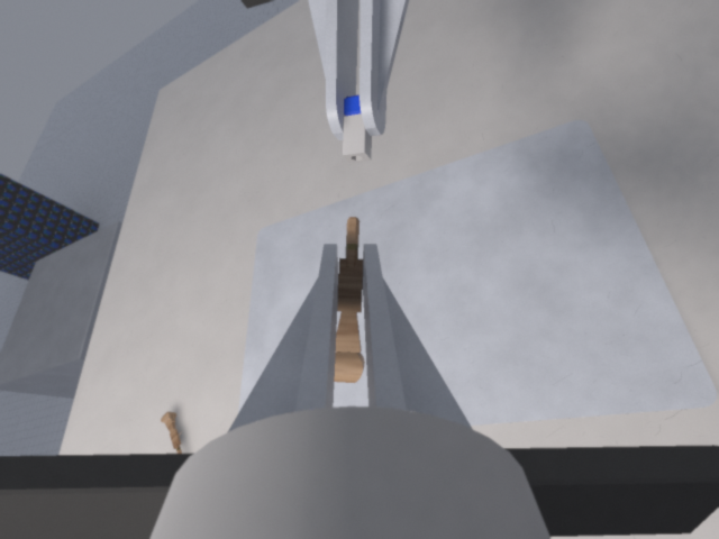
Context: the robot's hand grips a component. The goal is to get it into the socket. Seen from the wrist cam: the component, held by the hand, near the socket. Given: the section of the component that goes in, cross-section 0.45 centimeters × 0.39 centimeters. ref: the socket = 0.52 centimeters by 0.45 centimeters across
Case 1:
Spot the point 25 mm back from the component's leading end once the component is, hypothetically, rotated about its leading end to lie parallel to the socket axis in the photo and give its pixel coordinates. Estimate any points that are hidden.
[352, 289]
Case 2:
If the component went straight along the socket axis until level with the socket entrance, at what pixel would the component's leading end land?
[354, 144]
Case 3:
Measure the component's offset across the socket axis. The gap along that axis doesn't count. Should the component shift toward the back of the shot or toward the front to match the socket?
Toward the back
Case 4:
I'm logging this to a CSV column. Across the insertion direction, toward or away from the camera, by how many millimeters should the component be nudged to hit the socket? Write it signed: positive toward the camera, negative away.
-12.3
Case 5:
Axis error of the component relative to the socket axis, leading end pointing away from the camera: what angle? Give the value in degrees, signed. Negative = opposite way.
-1.4
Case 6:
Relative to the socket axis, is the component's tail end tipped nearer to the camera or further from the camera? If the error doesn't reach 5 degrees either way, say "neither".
neither
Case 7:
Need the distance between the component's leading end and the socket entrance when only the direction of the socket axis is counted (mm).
26.4
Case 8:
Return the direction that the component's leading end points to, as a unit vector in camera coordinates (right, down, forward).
[0.04, -1.00, 0.07]
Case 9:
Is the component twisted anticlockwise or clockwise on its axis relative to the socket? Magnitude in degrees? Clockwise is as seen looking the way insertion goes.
Unclear from this view: somewhere between 32.0 degrees clockwise and 9.0 degrees anticlockwise. I'd look again from closer, or from another side.
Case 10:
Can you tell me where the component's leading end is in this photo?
[353, 217]
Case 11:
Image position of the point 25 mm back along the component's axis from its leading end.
[350, 289]
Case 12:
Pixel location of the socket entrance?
[357, 158]
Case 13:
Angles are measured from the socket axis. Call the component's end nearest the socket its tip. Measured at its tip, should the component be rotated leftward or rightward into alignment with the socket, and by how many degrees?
Leftward, 1.6°
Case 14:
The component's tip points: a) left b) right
b
